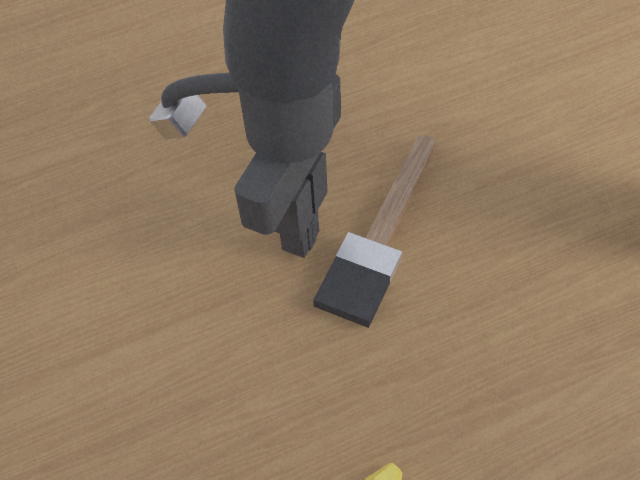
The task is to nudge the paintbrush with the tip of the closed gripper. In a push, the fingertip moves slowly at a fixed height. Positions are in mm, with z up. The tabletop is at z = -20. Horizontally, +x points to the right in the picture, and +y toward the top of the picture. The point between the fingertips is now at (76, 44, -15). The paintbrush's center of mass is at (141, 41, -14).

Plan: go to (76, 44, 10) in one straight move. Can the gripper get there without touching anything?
Yes.
